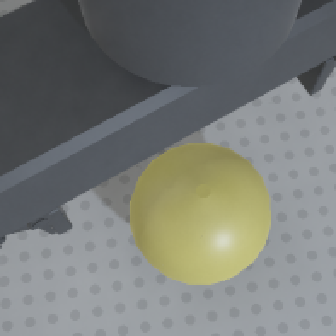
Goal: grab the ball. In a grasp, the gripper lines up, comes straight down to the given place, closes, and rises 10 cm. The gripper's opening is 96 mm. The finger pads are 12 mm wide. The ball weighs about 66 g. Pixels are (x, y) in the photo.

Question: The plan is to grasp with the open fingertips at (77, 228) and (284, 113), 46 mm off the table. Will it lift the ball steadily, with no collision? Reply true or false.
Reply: false
